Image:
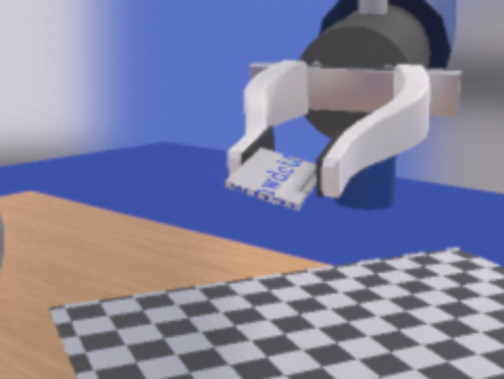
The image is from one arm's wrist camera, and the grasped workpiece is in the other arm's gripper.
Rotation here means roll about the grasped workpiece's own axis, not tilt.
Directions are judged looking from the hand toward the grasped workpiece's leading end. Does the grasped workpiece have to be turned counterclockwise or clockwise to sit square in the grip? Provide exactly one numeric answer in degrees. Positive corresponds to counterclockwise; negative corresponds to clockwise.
-12
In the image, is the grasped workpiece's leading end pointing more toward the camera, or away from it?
Toward
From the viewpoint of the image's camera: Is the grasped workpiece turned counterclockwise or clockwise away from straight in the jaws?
Clockwise
